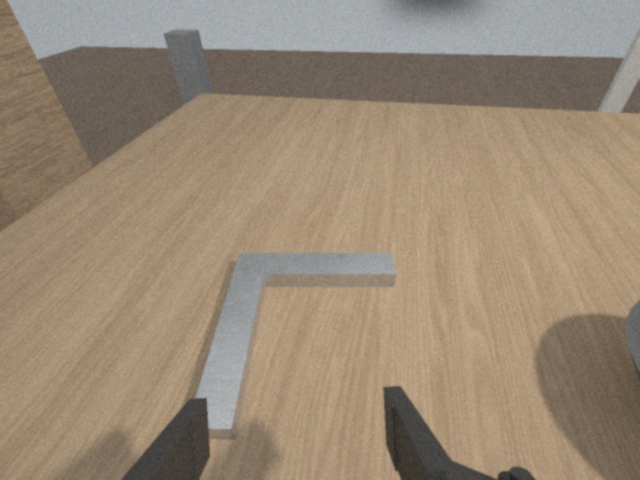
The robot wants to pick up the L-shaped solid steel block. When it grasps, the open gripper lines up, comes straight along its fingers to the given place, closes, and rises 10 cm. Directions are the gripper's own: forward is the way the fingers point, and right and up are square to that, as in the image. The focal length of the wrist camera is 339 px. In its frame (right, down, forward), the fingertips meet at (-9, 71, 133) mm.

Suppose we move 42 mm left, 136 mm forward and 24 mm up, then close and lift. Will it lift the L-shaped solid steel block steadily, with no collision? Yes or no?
Yes

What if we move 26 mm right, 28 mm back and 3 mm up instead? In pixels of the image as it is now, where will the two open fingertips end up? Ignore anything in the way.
(264, 462) and (484, 448)
